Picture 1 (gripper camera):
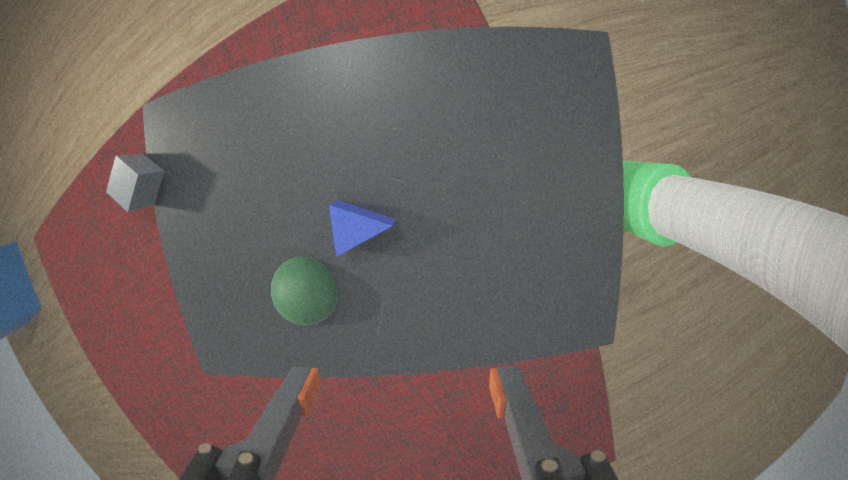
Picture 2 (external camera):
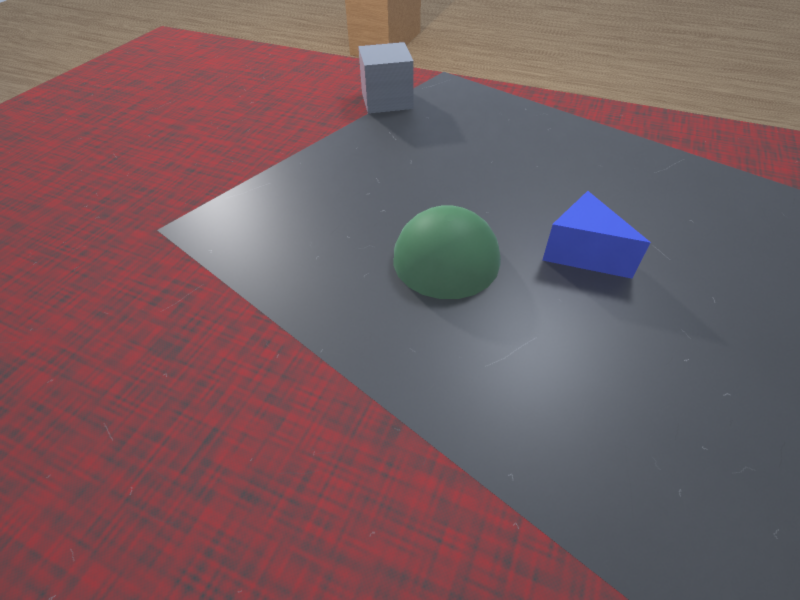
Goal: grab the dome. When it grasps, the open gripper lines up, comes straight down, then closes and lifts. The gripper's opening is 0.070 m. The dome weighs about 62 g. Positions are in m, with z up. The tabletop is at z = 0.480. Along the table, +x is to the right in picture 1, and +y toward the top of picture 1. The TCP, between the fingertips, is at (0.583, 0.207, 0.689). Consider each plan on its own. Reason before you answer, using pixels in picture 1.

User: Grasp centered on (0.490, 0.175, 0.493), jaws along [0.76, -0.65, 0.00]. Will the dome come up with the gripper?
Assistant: Open fingertips: (294, 259) and (349, 302)
Their height above the table: 0.013 m
Way in: clear.
The fingers overlap it by 0.015 m from their tips.
They meet a corner or a slope.
That's too steep for friction to hold.
Answer: No.

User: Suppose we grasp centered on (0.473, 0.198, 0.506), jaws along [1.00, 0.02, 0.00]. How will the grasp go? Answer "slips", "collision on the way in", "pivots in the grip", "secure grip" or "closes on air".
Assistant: Open fingertips: (266, 263) and (334, 262)
Their height above the table: 0.026 m
Way in: clear.
Between the pads: nothing. They close 0.008 m to the side of it.
Answer: closes on air
